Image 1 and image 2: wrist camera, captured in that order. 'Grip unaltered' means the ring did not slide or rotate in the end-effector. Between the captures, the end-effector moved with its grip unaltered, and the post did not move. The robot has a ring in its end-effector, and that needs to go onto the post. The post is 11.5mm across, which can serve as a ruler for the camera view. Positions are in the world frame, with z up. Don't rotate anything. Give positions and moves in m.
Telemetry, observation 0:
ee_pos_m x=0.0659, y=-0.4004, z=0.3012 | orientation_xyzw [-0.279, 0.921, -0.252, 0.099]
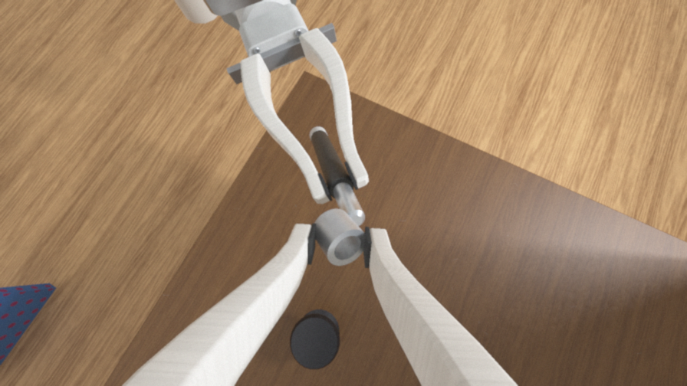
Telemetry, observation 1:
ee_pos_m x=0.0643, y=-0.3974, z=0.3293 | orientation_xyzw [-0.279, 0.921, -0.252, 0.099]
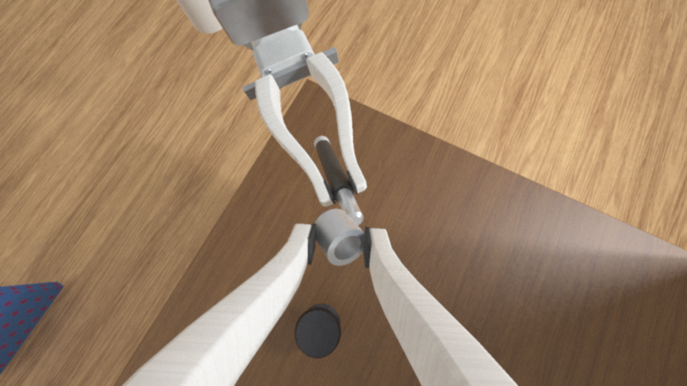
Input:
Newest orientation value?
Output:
[-0.279, 0.921, -0.252, 0.099]
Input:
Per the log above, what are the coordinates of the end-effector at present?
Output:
x=0.0643, y=-0.3974, z=0.3293
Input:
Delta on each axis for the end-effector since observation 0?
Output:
x=-0.0016, y=0.0030, z=0.0281
